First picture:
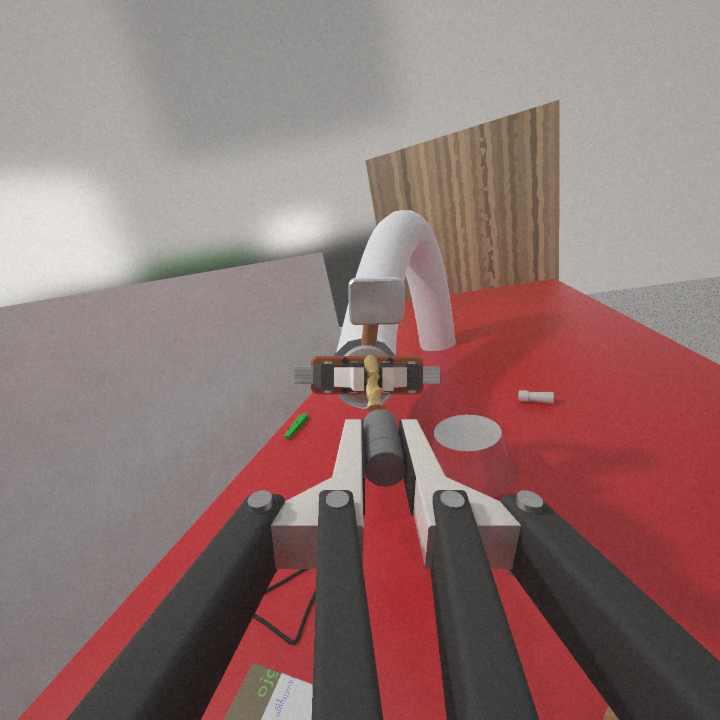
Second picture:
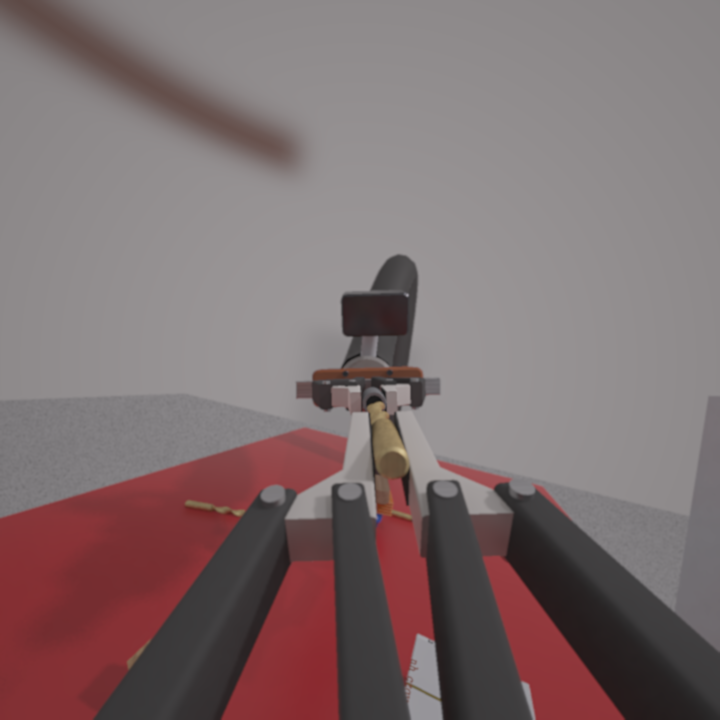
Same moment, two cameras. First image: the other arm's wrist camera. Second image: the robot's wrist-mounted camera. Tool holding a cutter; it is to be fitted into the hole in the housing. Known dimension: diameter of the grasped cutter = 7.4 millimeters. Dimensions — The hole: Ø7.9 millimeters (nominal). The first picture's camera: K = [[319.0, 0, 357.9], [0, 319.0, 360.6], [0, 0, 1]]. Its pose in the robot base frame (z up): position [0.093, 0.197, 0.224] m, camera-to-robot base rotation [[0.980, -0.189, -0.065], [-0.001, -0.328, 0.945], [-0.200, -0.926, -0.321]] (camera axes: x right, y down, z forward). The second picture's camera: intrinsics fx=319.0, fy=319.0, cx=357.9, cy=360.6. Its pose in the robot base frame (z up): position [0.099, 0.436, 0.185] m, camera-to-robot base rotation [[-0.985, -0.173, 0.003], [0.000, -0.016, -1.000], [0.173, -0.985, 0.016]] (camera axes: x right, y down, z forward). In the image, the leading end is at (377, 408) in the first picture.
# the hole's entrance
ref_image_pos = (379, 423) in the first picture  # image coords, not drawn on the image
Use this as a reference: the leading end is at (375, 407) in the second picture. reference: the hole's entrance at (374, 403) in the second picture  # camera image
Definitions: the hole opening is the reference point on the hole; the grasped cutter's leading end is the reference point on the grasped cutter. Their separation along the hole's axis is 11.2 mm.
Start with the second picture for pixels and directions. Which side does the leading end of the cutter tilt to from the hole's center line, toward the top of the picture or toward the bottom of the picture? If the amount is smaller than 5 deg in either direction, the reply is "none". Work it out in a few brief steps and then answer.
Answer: Leading end at (375, 407)
50 mm back along its center line: (386, 443)
If it were straight, that would be at (386, 434)
The difference has a component of 9.3 px toward the bottom of the picture
At about 3.79 px/mm, that's 9.3 / 3.79 = 2.5 mm
Its back end leans asin(2.5 / 50) = 3° that way, so its leading end points toward the top of the picture
Answer: none
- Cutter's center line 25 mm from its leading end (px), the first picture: (374, 385)
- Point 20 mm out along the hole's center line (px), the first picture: (376, 398)
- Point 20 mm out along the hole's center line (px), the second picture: (376, 410)
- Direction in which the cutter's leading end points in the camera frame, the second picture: [0.00, -0.05, 1.00]
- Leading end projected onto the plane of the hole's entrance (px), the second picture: (374, 404)
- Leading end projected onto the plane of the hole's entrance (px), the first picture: (379, 424)
